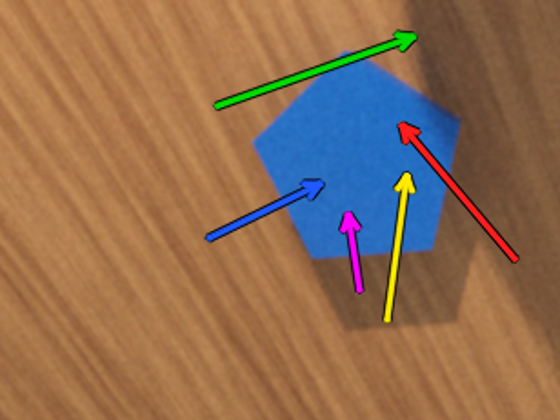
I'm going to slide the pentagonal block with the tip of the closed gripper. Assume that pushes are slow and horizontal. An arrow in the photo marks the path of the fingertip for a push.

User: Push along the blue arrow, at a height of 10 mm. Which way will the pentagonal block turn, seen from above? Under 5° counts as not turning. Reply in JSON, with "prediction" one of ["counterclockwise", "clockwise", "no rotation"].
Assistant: {"prediction": "no rotation"}
